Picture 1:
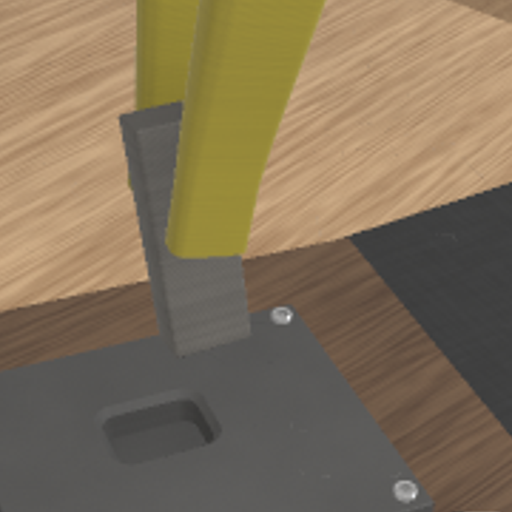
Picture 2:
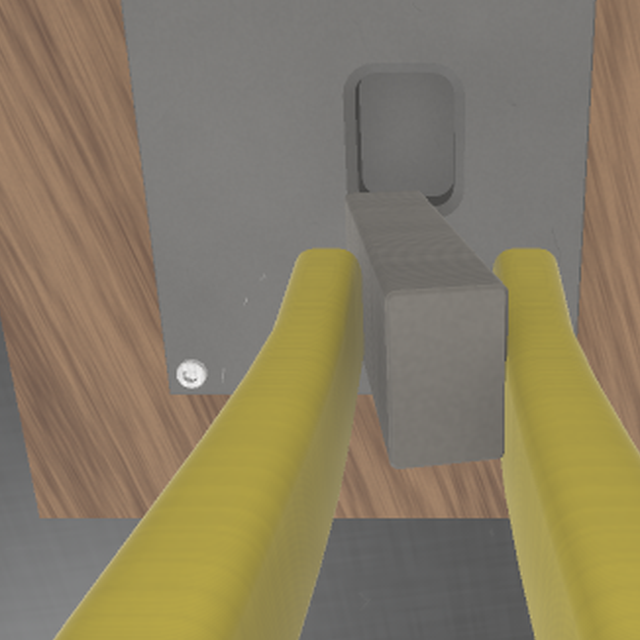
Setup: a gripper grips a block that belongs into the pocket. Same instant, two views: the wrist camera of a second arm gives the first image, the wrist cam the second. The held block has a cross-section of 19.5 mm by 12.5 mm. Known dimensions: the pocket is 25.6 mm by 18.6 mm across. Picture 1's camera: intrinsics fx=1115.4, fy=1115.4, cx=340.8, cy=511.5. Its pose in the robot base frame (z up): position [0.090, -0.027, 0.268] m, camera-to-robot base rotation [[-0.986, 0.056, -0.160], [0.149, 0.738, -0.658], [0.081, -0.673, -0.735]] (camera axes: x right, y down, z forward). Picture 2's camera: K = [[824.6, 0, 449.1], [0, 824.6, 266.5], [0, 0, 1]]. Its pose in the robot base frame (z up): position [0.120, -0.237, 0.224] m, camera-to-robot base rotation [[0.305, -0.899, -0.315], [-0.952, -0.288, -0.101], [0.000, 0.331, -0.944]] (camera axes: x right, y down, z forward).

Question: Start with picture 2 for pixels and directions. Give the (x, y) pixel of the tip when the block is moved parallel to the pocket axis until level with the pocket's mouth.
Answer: [395, 207]
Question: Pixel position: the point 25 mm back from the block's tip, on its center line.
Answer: [407, 295]
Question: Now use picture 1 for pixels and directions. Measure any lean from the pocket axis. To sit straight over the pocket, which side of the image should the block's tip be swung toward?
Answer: Left
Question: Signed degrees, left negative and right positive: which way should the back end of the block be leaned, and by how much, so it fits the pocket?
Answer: +7°
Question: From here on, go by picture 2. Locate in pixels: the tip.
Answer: [384, 249]
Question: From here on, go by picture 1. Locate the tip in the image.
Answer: [205, 336]
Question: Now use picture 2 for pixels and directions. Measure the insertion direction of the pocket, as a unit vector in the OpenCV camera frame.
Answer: [0.00, -0.33, 0.94]
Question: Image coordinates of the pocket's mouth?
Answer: [404, 143]
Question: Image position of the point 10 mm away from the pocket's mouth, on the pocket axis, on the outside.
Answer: [402, 154]
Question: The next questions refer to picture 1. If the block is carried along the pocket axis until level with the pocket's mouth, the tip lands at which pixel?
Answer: [206, 418]
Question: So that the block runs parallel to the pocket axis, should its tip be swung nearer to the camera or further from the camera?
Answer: further
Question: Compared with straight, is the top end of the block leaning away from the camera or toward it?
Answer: Away
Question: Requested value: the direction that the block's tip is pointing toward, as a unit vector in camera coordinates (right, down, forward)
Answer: [0.06, 0.77, 0.63]
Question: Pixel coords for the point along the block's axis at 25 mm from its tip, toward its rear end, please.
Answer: [190, 240]
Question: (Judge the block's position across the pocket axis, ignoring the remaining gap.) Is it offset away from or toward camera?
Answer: Away
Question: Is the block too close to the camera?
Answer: No.
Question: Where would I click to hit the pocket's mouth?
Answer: [157, 425]
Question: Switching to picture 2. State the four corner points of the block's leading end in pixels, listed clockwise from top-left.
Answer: [347, 195], [418, 192], [420, 301], [351, 306]
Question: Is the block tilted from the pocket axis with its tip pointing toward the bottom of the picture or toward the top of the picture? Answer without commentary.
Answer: down
